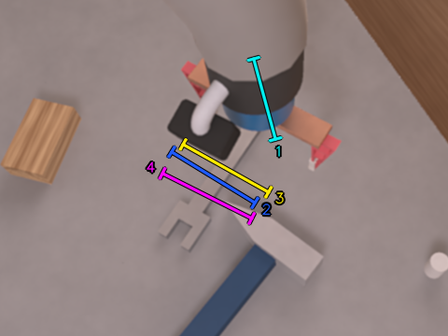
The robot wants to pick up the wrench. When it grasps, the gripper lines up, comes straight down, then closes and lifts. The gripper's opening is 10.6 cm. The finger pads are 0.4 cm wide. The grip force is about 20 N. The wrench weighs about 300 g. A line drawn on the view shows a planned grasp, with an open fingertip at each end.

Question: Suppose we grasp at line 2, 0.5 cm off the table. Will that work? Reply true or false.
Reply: true
